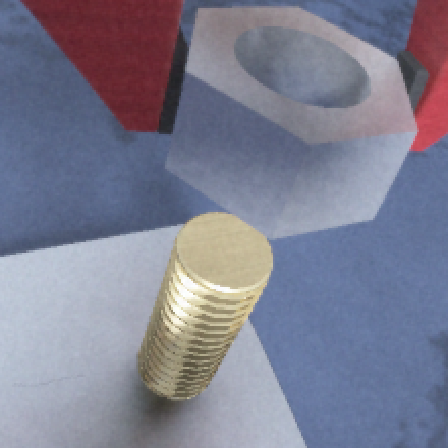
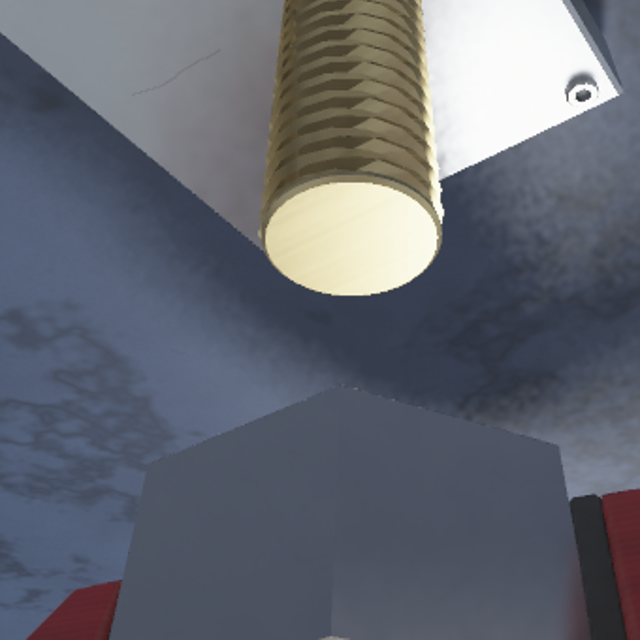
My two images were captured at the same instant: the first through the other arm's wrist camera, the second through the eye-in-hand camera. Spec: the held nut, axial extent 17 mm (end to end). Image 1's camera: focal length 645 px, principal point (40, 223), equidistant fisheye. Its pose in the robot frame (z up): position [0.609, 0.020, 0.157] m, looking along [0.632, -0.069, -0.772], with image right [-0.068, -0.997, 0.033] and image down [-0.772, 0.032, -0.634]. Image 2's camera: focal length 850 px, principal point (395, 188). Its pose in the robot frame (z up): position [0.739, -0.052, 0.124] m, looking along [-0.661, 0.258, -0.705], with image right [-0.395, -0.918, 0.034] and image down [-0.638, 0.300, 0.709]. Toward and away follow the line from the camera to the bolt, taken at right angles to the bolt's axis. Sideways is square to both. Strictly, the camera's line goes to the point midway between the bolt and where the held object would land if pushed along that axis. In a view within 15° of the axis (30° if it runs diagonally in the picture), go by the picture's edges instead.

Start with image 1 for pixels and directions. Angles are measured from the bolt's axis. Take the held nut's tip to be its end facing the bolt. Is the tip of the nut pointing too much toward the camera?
Yes
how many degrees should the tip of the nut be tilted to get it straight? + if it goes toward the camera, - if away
-3.1°
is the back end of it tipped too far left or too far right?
left
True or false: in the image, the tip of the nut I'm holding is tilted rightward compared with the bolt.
True
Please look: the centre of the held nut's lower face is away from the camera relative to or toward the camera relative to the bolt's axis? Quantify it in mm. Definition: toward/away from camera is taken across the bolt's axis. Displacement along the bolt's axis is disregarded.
3 mm toward
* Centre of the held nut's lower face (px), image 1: (272, 155)
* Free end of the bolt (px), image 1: (226, 248)
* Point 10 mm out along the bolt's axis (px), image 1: (240, 214)
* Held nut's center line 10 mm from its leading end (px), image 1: (290, 103)
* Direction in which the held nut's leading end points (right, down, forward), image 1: [-0.04, 0.68, 0.73]
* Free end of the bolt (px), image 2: (351, 242)
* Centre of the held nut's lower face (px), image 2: (361, 510)
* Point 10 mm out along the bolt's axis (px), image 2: (351, 320)
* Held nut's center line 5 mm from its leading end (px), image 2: (361, 568)
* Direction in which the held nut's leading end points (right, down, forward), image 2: [-0.02, -0.67, 0.74]
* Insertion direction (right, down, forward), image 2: [-0.03, -0.71, 0.70]
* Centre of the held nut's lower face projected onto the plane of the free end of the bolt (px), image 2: (360, 260)
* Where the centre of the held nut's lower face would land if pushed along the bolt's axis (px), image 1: (228, 261)
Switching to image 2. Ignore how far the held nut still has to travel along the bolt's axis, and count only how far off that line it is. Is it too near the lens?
No
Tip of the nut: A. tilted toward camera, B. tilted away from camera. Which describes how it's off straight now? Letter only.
B
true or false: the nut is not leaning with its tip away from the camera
false
